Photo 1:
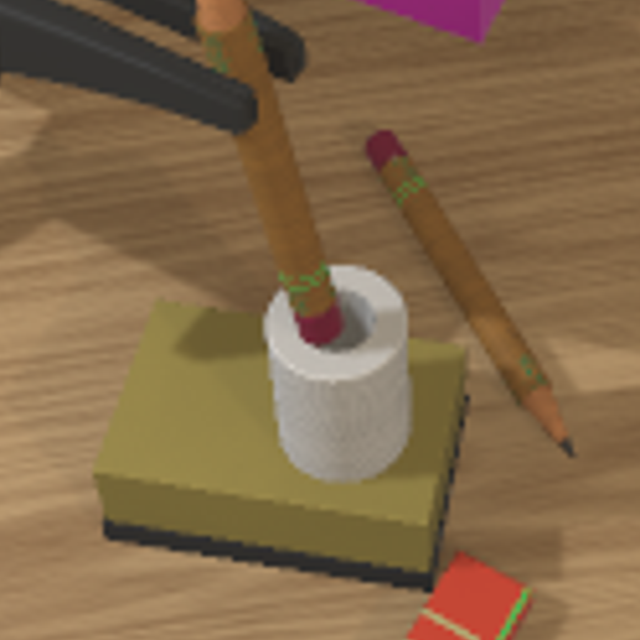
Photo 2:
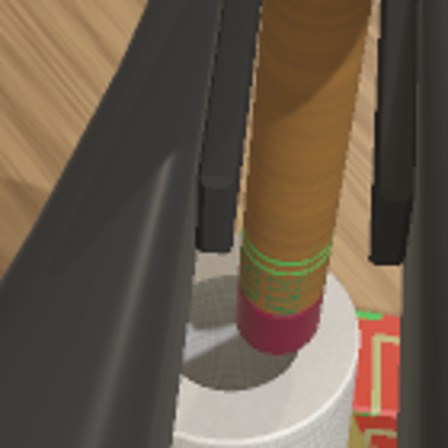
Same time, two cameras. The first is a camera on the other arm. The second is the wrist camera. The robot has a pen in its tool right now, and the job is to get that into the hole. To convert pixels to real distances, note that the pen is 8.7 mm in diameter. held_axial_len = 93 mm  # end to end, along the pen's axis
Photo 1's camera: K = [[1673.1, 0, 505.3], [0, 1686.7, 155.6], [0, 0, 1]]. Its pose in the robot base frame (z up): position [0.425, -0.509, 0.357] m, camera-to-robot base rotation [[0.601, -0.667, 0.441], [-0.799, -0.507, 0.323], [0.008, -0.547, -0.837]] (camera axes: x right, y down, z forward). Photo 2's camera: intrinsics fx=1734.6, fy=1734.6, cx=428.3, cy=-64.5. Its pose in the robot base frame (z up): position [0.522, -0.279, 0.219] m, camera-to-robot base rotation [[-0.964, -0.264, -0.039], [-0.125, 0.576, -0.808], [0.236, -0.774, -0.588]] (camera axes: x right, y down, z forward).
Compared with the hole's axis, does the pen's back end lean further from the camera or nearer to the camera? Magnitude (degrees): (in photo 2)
9° nearer
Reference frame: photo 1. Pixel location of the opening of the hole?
[336, 320]
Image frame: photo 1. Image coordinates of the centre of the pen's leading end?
[322, 329]
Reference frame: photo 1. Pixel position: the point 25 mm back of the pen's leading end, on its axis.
[294, 239]
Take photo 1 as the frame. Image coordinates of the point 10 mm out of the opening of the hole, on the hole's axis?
[334, 287]
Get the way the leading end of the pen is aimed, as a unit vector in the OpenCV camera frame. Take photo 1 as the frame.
[0.12, 0.69, 0.71]
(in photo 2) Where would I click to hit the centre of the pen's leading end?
[276, 320]
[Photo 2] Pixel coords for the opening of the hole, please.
[232, 331]
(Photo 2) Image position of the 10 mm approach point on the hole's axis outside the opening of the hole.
[234, 270]
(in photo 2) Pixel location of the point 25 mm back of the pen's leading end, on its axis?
[293, 190]
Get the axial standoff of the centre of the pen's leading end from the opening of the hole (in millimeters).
2.4
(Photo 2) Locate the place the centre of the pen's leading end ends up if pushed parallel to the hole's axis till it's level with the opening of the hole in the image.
[275, 335]
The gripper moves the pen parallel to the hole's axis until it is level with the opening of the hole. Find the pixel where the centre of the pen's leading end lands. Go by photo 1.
[323, 337]
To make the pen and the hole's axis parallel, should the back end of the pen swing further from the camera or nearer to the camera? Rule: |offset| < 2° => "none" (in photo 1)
nearer
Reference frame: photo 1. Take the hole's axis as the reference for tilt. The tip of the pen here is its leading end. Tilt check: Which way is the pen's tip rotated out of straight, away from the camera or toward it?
The tip is rotated 4° toward the camera.
